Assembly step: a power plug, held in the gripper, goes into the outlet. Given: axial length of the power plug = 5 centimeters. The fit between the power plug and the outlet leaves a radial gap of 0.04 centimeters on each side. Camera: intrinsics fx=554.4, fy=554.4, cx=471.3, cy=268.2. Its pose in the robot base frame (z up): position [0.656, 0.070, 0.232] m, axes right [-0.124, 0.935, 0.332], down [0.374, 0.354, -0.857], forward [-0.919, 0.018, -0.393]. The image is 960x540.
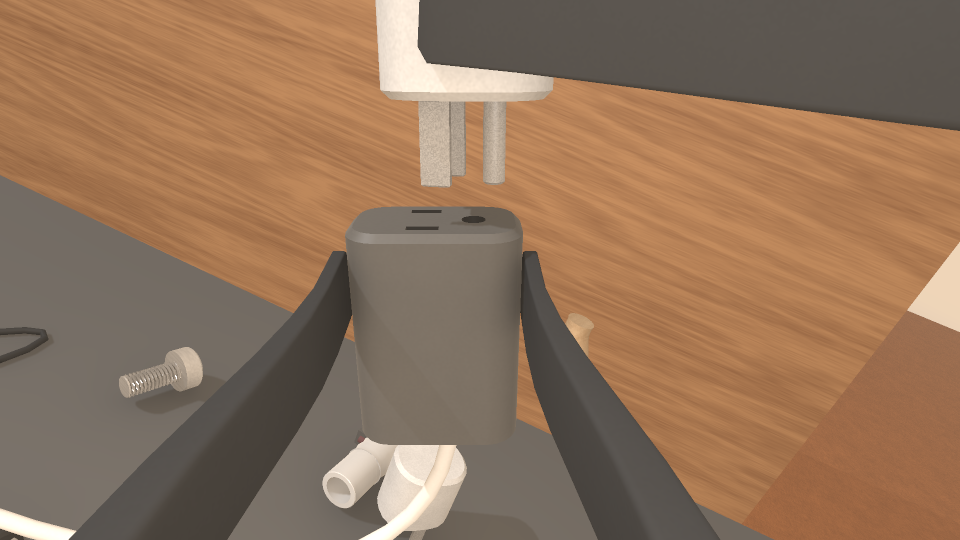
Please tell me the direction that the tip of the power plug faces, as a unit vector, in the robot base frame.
[0.04, 0.34, -0.94]
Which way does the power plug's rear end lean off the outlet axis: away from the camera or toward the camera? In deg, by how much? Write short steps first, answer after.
If it were straight, the power plug would be seen about 77° from end-on
It's seen about 79° from end-on
Its rear end leans 79 - 77 = 2° away from the camera, so its tip points toward the camera
Final answer: 2° away
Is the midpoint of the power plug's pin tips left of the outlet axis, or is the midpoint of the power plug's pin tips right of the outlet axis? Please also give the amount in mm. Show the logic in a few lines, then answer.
Tip at (467, 182), outlet at (447, 219)
Gap along the axis ≈ 8.5 mm
Pushed straight in, it lands at (467, 219)
Its miss has a component of 20.0 px right
Scale that way ≈ 4.47 px/mm
Offset = 20.0 / 4.47 = 4.5 mm
Final answer: 4.5 mm right
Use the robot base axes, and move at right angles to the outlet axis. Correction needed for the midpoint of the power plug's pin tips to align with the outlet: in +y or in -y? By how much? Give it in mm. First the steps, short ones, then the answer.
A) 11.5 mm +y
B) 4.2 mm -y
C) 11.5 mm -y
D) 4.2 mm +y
Move right ≈ -4.5 mm, along [-0.15, 0.93, 0.33]
Move away from the camera ≈ 0.1 mm, along [-0.99, -0.14, -0.05]
y: -4.5 × 0.93 + 0.1 × -0.14 = -4.2 mm
Final answer: B
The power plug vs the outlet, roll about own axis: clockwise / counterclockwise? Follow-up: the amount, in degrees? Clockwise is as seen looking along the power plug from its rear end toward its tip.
13° clockwise
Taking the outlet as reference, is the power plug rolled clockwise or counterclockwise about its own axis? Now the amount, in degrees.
13° clockwise
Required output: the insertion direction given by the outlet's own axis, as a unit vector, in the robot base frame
[0.00, 0.33, -0.94]
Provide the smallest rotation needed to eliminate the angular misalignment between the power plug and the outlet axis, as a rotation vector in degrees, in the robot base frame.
[0, 2, 1]
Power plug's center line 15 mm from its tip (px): (467, 110)
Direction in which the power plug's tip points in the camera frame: [0.00, 0.94, 0.34]
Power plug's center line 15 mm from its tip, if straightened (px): (467, 110)
